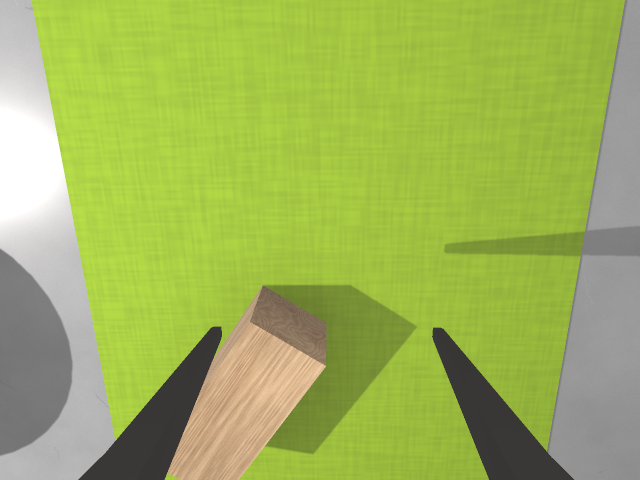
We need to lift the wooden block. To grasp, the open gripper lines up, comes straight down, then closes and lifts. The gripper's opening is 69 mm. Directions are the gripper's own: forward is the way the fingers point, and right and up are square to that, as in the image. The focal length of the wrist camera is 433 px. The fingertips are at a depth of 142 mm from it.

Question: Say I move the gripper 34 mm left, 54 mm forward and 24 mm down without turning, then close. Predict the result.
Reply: A finger catches its edge, and pushes it aside.

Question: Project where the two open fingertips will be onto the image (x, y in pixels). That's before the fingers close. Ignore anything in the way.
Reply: (179, 319) and (327, 320)

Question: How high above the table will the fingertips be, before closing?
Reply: 23 mm
